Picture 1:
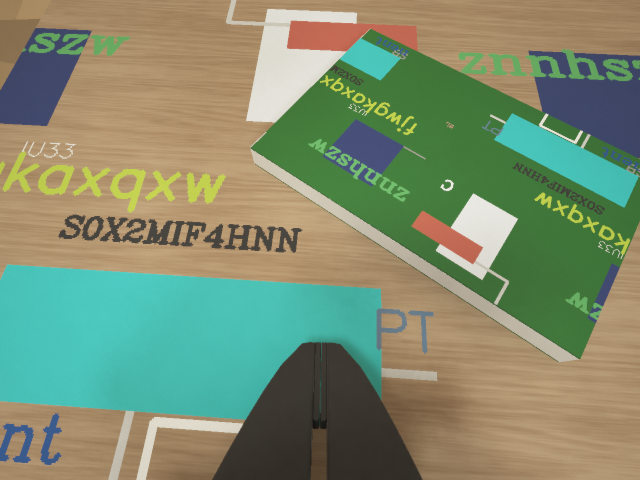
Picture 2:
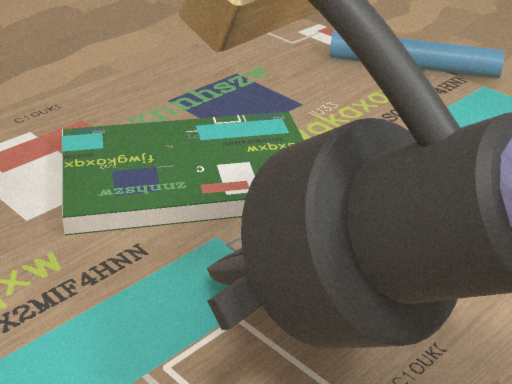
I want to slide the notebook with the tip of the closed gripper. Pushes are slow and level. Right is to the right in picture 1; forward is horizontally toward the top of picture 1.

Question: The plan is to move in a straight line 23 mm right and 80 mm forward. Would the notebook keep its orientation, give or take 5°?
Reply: No.

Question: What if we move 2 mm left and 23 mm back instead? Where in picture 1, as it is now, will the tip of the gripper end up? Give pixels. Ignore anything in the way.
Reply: (316, 419)

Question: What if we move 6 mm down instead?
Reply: (321, 348)
